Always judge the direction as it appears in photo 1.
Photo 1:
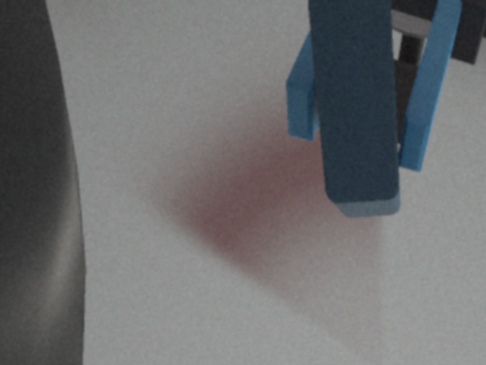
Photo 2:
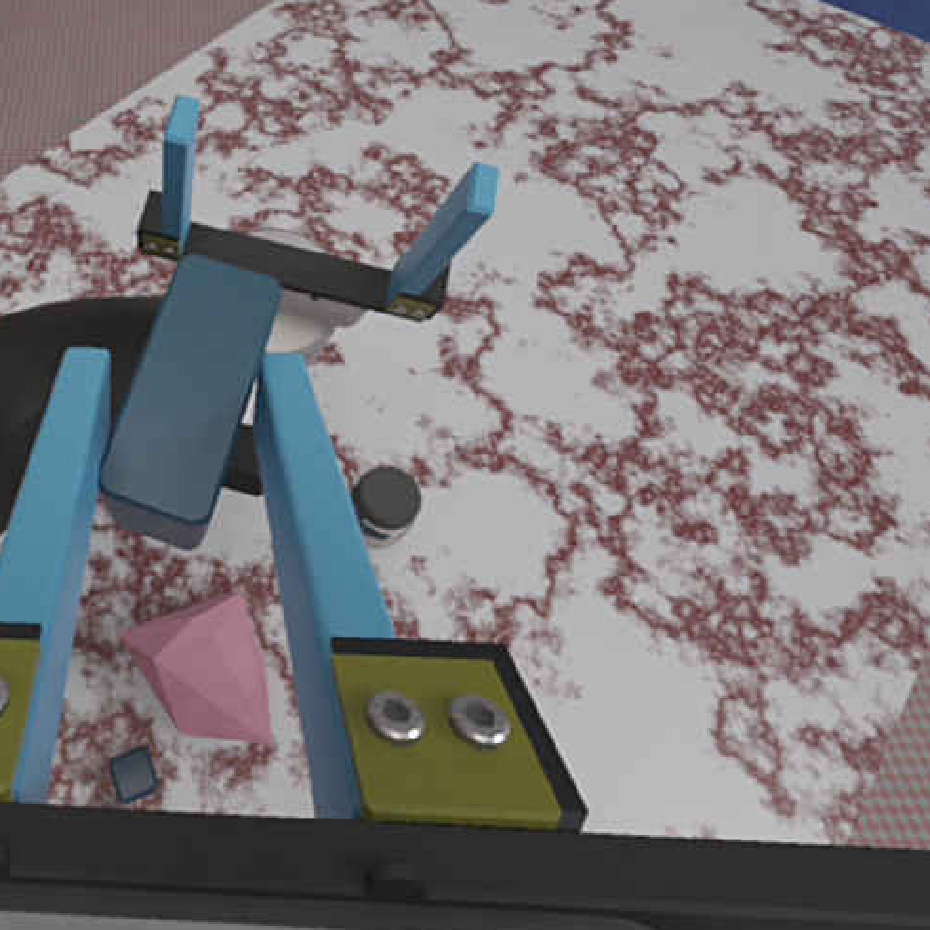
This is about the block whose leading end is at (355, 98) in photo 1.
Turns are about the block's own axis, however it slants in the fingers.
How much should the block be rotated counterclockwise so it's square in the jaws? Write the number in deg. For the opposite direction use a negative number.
-17

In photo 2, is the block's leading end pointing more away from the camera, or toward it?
Away

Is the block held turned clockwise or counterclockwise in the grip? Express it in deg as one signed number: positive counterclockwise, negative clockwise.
17
